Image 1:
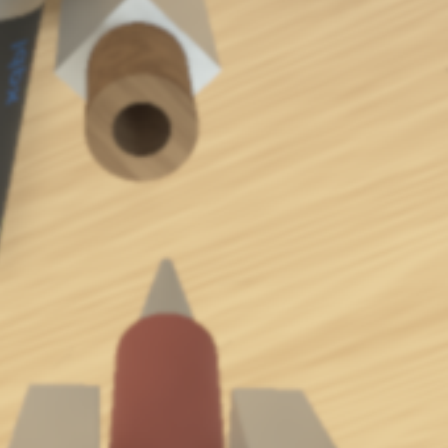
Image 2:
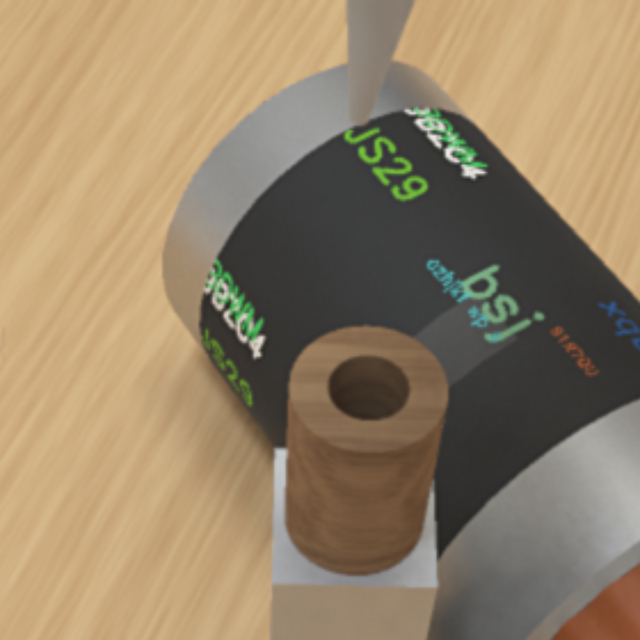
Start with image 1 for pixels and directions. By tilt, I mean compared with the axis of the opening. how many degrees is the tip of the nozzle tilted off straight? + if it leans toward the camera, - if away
-4°
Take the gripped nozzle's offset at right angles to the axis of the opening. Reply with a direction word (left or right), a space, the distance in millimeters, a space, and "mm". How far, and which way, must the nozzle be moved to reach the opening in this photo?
left 1.9 mm
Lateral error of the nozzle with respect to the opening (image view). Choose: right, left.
Right
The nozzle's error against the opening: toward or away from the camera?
Away
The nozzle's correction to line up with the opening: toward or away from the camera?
Toward
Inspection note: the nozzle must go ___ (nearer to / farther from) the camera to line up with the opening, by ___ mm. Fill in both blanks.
Nearer to, 3.1 mm
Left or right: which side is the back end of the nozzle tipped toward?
Left
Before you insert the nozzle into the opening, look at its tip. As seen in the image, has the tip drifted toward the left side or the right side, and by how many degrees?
The right side, 2 degrees
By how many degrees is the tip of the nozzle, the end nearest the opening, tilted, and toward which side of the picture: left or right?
2° to the right
